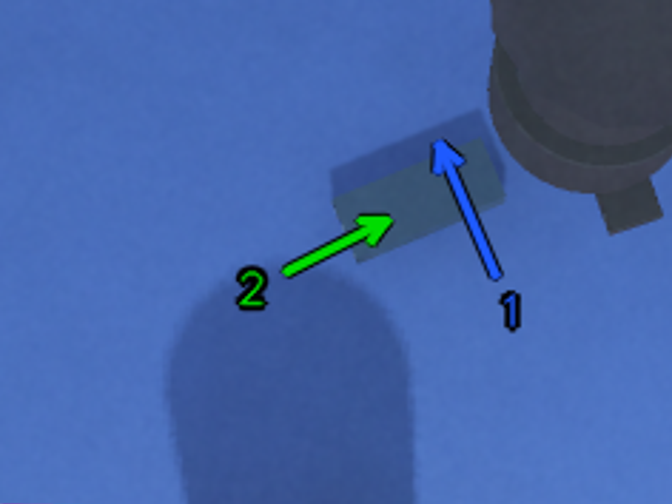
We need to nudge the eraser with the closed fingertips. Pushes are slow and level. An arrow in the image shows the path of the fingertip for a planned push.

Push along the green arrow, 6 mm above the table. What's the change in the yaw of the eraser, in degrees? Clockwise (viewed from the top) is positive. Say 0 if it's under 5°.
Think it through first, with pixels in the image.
The push goes from [287, 271] to [386, 220].
In the image, it goes mostly right.
The center of mass is at [418, 201].
The push's line passes through the center of mass.
Pushing right, through the center of mass, slides it with almost no turn.
Answer: 0
